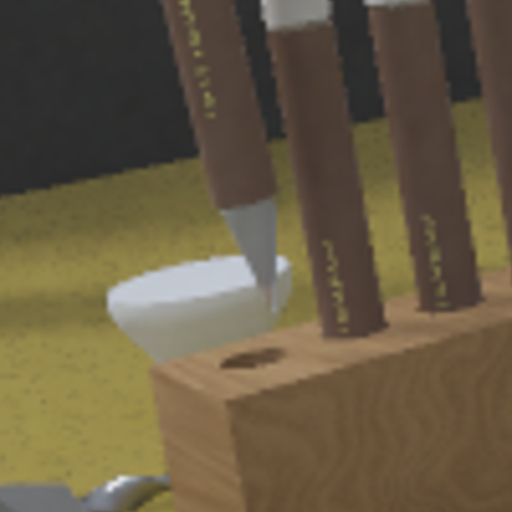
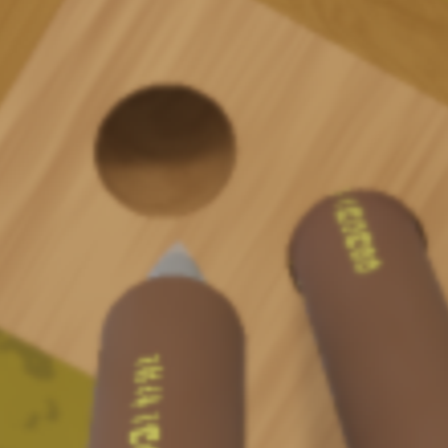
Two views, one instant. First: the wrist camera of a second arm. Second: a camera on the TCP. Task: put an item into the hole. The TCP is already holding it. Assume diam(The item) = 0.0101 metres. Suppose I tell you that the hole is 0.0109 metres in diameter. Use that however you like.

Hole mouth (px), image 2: (165, 151)
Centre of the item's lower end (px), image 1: (274, 311)
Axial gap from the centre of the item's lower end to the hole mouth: 7.3 mm

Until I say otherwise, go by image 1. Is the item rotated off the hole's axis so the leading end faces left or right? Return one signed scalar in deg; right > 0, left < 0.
+3
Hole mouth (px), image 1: (254, 359)

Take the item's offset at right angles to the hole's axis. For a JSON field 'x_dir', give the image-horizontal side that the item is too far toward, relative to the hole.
right

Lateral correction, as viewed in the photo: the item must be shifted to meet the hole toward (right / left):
Left
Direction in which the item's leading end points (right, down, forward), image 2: [0.03, -0.31, 0.95]
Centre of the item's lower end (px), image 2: (177, 248)
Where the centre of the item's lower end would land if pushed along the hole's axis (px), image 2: (170, 214)

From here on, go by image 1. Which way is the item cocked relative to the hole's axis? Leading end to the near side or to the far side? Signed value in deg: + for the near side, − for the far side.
-4
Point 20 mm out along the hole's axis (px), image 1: (230, 231)
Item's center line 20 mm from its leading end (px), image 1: (243, 185)
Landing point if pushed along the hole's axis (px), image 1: (283, 358)
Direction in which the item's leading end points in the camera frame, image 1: [0.24, 0.94, 0.22]
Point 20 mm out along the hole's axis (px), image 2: (185, 245)
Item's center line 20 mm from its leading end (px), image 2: (172, 353)

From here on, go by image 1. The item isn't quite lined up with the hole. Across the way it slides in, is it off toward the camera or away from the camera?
toward

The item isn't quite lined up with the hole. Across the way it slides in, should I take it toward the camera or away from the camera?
away
